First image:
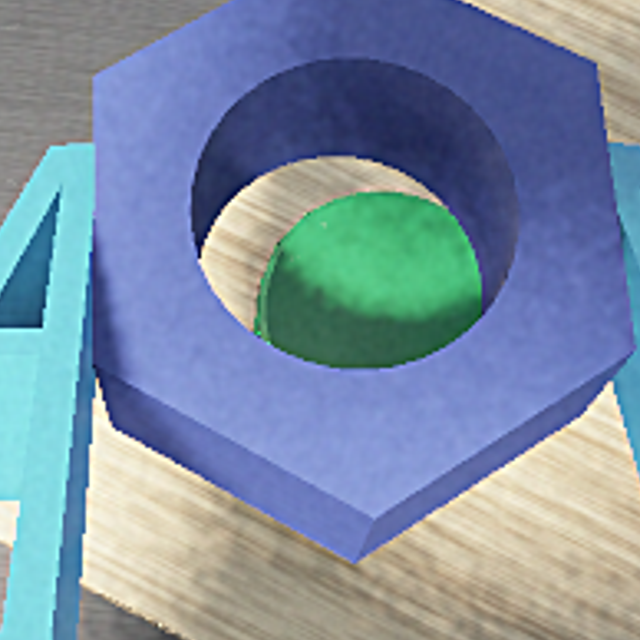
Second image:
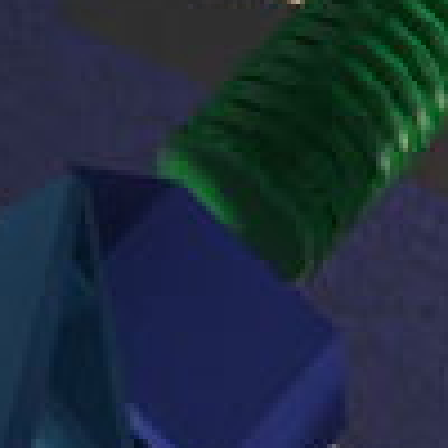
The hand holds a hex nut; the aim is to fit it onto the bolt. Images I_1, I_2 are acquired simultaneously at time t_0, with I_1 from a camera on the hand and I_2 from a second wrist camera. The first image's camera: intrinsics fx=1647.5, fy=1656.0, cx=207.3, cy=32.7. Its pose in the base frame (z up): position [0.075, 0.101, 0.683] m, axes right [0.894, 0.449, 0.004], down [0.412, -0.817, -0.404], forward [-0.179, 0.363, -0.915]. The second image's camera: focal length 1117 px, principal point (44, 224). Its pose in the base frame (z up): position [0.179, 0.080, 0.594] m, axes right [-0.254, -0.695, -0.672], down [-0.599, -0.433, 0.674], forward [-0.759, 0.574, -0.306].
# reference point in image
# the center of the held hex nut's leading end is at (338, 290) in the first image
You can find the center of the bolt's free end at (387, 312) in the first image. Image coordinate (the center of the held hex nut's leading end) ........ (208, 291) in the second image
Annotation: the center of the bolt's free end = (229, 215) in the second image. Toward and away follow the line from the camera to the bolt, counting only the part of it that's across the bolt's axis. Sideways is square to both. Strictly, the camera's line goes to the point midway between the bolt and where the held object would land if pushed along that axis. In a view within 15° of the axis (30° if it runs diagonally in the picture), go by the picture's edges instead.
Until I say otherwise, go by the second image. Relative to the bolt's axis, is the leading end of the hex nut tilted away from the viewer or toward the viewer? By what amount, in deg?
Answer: 2 degrees toward
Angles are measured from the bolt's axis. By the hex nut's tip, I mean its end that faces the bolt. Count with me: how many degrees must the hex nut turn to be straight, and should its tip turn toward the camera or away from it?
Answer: 2 degrees, away from the camera.
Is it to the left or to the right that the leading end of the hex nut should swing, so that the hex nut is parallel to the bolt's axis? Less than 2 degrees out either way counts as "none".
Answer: none
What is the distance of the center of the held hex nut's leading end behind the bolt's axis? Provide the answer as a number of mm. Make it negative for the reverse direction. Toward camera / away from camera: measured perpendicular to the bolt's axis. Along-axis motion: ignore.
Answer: 2.6
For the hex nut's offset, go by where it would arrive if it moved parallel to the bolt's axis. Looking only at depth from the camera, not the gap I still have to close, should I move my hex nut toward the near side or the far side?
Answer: Toward the near side.
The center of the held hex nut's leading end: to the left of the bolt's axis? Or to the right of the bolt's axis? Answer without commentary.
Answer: Right
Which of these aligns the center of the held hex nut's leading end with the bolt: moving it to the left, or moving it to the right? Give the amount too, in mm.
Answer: 4.2 mm left
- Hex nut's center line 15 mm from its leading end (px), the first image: (349, 231)
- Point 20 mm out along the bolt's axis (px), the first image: (413, 247)
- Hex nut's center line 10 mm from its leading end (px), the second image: (152, 351)
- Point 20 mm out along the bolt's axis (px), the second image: (119, 334)
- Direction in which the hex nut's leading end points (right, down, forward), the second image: [0.68, -0.68, 0.27]
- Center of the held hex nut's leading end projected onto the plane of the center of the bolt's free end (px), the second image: (249, 245)
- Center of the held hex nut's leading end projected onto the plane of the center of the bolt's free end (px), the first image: (331, 313)
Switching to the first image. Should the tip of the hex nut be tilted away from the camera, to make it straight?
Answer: Yes
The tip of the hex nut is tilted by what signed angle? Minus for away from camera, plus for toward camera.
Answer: +2°
